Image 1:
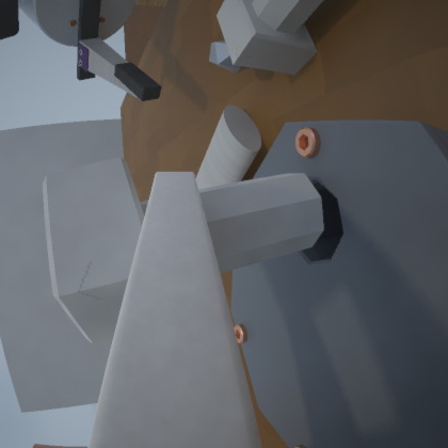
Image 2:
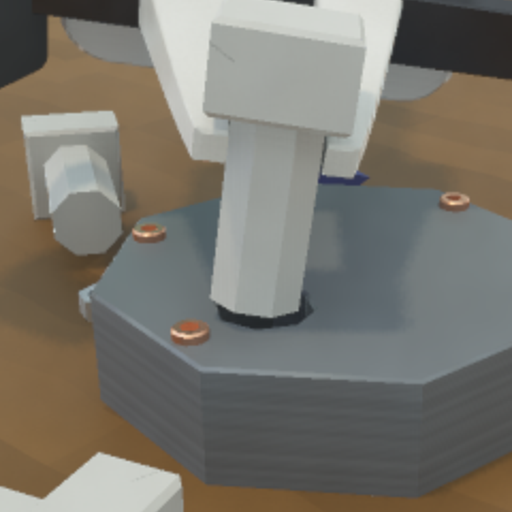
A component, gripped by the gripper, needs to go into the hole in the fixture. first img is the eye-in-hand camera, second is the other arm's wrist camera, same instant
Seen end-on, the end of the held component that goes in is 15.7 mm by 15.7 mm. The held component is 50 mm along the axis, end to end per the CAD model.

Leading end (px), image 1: [300, 209]
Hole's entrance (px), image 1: [312, 222]
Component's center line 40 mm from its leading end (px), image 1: [113, 253]
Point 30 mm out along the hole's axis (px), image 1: [184, 236]
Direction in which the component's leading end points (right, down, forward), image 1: [0.95, -0.24, 0.18]
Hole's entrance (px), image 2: [265, 305]
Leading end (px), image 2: [255, 297]
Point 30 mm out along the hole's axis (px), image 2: [261, 146]
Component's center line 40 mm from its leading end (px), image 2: [285, 75]
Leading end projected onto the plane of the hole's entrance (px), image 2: [256, 312]
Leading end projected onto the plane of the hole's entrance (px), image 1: [310, 208]
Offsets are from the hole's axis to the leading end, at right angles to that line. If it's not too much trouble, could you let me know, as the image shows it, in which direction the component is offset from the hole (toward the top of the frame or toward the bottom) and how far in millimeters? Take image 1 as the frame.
Toward the top of the frame, 3.1 mm
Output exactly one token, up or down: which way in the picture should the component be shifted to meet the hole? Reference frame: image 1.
down
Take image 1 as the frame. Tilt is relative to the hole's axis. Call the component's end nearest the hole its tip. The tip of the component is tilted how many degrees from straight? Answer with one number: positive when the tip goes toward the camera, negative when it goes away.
+5°
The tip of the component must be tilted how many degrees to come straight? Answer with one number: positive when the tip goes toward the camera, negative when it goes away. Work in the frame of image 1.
-5°
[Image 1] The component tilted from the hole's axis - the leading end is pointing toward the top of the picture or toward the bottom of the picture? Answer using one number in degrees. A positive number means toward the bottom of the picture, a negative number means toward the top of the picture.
-7
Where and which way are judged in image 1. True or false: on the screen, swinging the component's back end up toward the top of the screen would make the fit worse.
False
